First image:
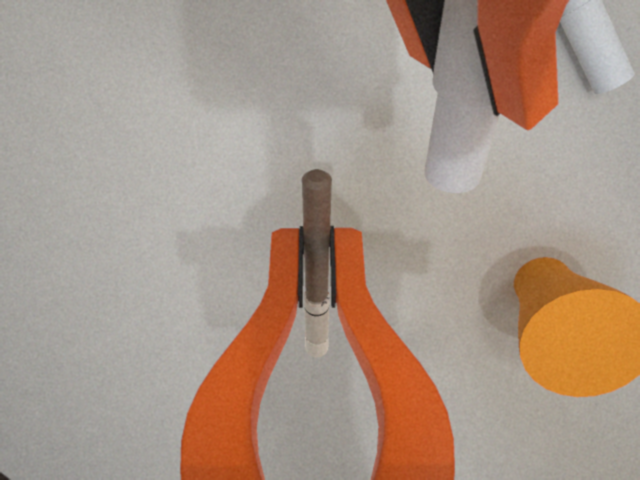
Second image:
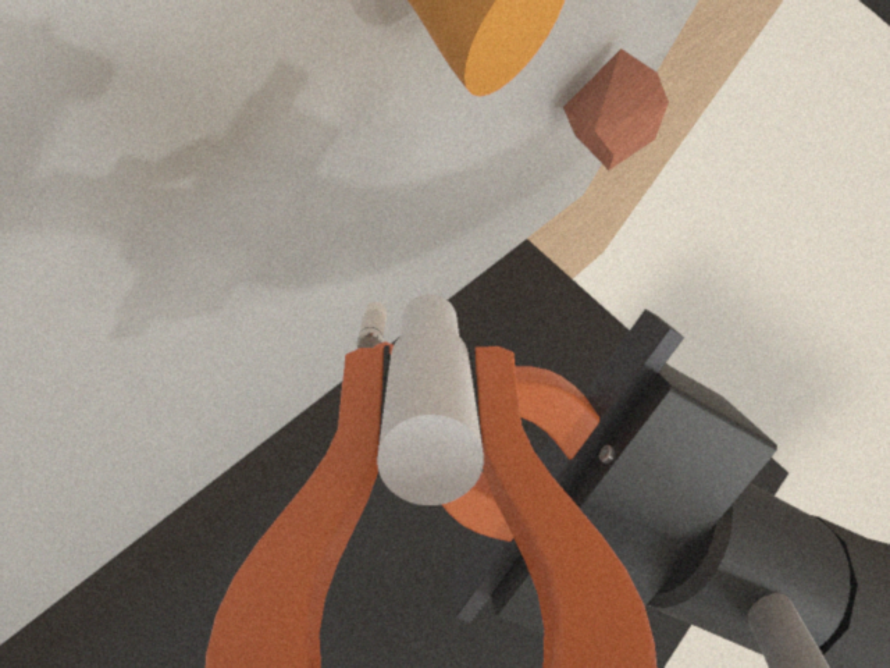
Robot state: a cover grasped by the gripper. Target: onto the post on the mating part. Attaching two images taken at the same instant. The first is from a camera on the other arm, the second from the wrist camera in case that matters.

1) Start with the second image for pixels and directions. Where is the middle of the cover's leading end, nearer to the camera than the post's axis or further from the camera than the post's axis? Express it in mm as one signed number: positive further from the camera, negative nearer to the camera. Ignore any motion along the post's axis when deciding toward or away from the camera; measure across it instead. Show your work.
The second image: leading end at (429, 319), post at (356, 415)
The first image: leading end at (452, 174), post at (316, 175)
Let g be the gap along the axis, d the offset away from the second image's camera, and s the offset to the right in the second image
s ≈ 15.2 mm
In the second image it looks -23.9 mm out along the axis: 0.45 g + 0.89 d - 0.1 s = -23.9
In the first image it looks 0.2 mm out along the axis: 0.75 g - 0.28 d - 0.6 s = 0.2
Solving: g = 2.6 mm, d = -26.4 mm
Answer: -26.4
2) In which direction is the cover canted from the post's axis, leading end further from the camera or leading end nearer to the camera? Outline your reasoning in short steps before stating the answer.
Leading end at (429, 319)
50 mm back along its center line: (430, 432)
If it were straight, that would be at (437, 420)
The difference has a component of 12.9 px further from the camera
At about 5.83 px/mm, that's 12.9 / 5.83 = 2.2 mm
Its tail end leans asin(2.2 / 50) = 3° that way, so its leading end points nearer to the camera
Answer: Nearer
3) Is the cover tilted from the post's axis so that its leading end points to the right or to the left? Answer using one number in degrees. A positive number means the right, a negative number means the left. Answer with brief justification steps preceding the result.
Leading end at (429, 319)
50 mm back along its center line: (430, 432)
If it were straight, that would be at (437, 420)
The difference has a component of 5.9 px to the left
At about 6.47 px/mm, that's 5.9 / 6.47 = 0.9 mm
Its tail end leans asin(0.9 / 50) = 1° that way, so its leading end points to the right
Answer: +1
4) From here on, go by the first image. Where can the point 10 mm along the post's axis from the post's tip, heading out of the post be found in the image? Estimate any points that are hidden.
(316, 140)
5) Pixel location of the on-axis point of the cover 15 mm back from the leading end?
(465, 118)
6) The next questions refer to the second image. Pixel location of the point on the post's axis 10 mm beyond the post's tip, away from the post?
(352, 435)
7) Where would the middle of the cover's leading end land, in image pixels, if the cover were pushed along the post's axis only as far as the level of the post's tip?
(429, 316)
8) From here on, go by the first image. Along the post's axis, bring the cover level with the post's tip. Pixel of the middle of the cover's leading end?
(449, 182)
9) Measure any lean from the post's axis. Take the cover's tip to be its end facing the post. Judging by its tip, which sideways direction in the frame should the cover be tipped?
Left
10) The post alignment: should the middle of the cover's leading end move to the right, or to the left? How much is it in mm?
30.4 mm left
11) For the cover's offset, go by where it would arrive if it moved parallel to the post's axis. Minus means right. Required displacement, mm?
30.4 mm
